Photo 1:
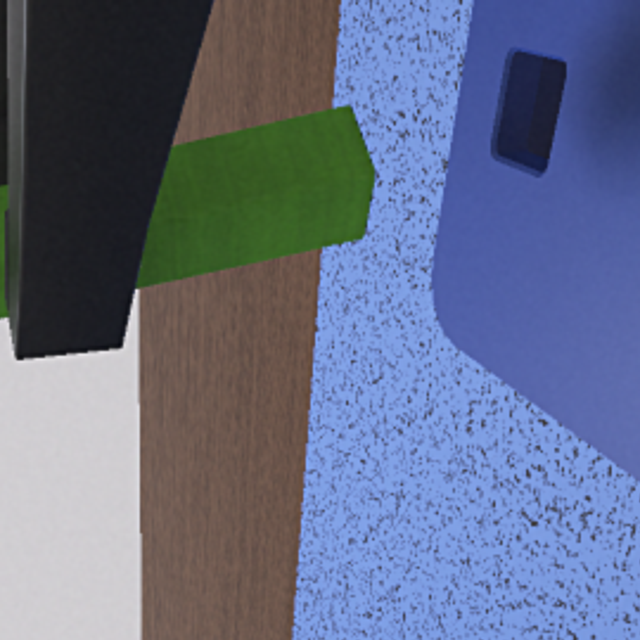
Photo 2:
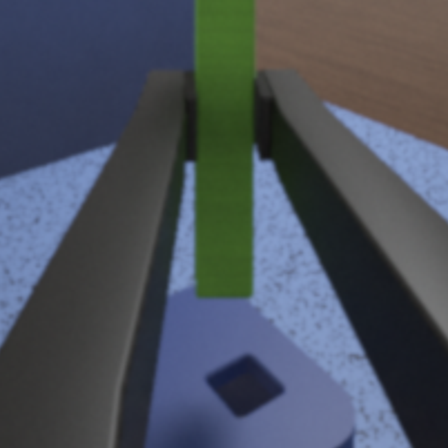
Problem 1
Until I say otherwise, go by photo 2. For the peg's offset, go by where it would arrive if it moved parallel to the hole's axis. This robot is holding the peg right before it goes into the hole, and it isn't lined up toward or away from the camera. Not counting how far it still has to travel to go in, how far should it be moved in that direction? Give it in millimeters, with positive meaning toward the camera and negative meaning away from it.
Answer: +2.3 mm
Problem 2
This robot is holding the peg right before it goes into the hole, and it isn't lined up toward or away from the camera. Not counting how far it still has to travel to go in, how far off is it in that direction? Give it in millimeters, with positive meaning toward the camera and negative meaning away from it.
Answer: -2.3 mm
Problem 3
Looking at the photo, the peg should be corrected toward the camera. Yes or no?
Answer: Yes
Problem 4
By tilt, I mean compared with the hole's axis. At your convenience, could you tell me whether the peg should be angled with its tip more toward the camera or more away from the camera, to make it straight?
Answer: Away
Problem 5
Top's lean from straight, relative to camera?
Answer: 11° away from the camera.
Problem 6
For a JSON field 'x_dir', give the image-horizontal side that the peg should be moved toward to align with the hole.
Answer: right
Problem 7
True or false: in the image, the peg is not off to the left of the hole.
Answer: False
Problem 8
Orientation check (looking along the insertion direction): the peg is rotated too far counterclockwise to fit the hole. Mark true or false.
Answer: False
